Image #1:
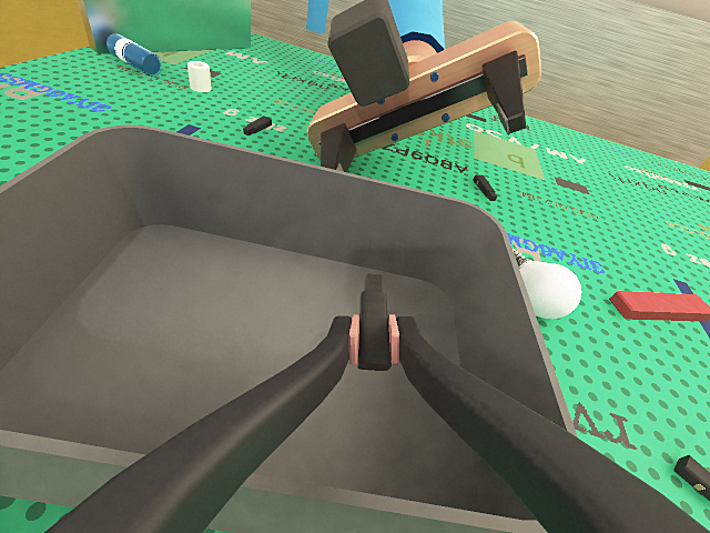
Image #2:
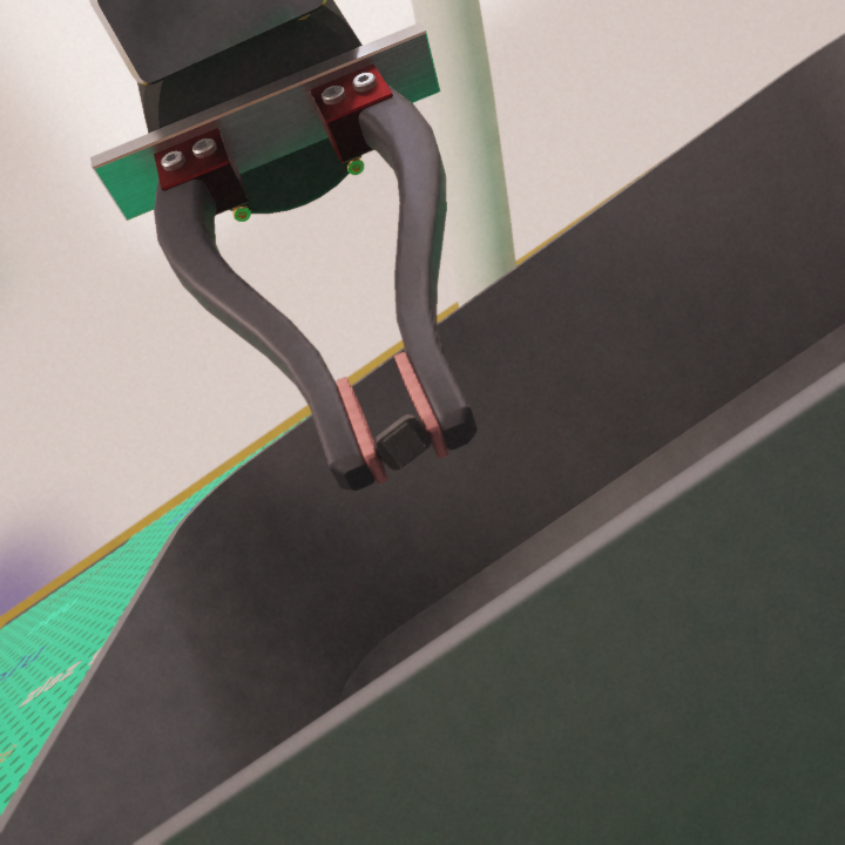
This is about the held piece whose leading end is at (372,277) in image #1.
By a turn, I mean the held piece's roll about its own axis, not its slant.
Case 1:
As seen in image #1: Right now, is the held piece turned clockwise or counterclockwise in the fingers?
Clockwise
